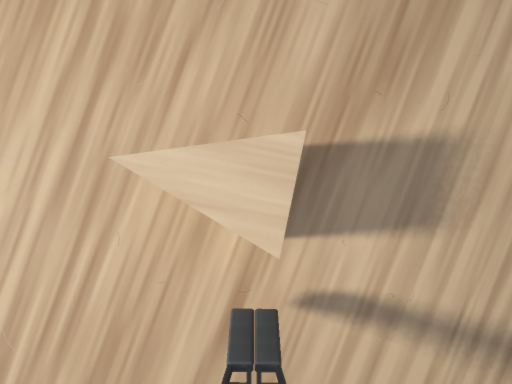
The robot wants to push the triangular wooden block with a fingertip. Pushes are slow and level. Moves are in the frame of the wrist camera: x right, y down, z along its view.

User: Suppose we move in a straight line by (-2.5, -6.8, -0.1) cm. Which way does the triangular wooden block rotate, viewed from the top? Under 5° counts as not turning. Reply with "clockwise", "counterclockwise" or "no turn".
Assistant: clockwise
